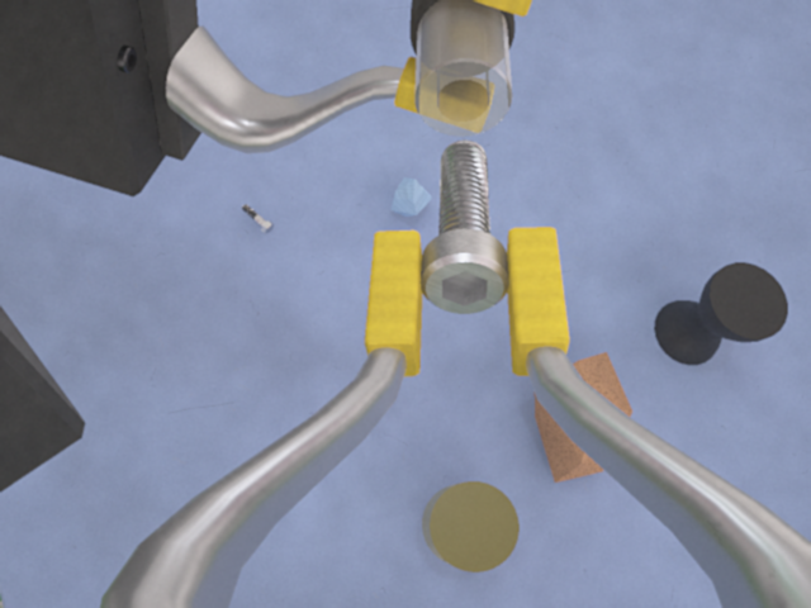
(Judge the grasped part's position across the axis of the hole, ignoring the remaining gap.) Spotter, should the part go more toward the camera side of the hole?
Yes

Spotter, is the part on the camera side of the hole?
No

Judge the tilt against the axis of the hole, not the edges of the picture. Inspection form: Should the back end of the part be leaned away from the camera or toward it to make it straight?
The back end should be leaned 9° away from the camera.
